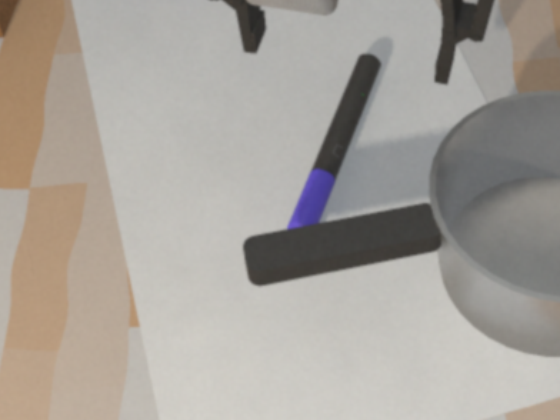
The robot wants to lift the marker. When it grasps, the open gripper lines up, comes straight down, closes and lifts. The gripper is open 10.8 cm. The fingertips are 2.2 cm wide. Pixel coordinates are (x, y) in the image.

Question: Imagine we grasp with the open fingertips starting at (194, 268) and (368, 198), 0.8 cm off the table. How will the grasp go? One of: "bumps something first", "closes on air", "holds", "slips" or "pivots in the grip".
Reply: slips
